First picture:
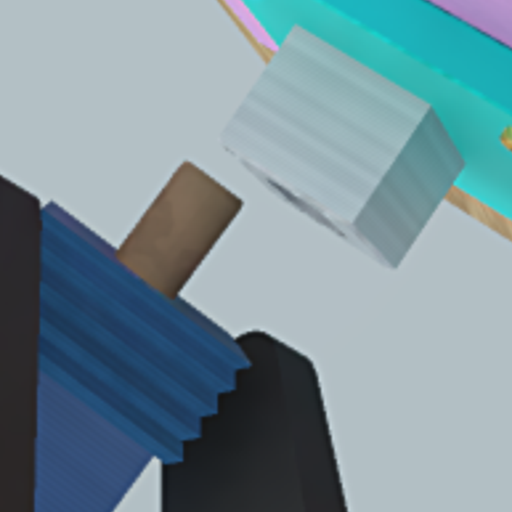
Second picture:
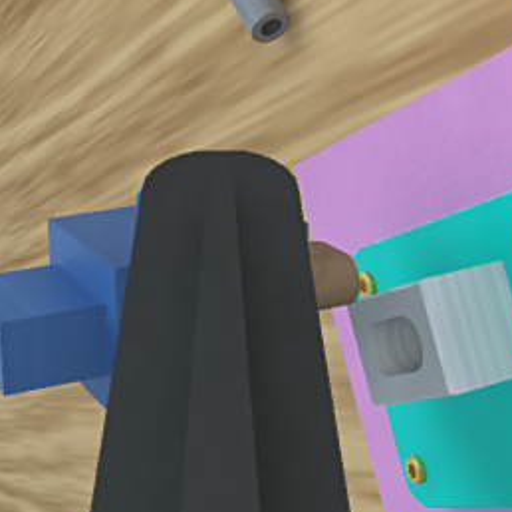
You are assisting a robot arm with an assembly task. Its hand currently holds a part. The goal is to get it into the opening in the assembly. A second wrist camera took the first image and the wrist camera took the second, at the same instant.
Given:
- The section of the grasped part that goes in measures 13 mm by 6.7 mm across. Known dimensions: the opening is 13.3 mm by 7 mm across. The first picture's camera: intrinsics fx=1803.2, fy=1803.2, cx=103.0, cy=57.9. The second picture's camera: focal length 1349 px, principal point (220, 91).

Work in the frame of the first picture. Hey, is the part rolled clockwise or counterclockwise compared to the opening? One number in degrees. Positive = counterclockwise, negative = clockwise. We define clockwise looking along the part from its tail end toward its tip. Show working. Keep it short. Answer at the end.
Across its tip, its midline runs from (186, 160) to (241, 201)
Matched to the opening, that would run from (188, 162) to (240, 200)
So it's rolled about 24° clockwise
=> -24
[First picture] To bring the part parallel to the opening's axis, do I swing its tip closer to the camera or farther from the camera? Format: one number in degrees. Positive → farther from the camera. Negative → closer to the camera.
1
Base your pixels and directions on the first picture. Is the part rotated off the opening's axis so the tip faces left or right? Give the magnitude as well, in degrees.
2° right
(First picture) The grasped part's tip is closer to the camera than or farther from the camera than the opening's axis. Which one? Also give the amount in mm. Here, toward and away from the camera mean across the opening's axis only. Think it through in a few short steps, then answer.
The first picture: tip at (214, 181), opening at (308, 209)
The second picture: tip at (336, 271), opening at (394, 346)
Let g be the gap along the axis, d the offset away from the first picture's camera, and s the offset to the right in the first picture
s ≈ -8.4 mm
In the first picture it looks 2.7 mm out along the axis: 1.0 g + 0.06 d = 2.7
In the second picture it looks 4.7 mm out along the axis: 0.87 g + 0.46 d + 0.17 s = 4.7
Solving: g = 2.1 mm, d = 9.3 mm
=> 9.3 mm farther
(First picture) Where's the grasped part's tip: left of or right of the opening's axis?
Left
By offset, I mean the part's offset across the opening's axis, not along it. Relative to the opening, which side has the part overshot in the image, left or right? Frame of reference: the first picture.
Left
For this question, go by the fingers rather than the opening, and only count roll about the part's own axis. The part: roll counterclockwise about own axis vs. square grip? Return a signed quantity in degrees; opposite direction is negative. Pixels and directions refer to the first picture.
17
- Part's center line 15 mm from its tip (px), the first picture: (118, 310)
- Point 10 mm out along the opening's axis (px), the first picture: (244, 303)
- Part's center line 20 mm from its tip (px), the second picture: (194, 296)
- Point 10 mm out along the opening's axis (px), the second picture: (325, 365)
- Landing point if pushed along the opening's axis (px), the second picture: (350, 268)
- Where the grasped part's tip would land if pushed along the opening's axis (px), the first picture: (227, 161)
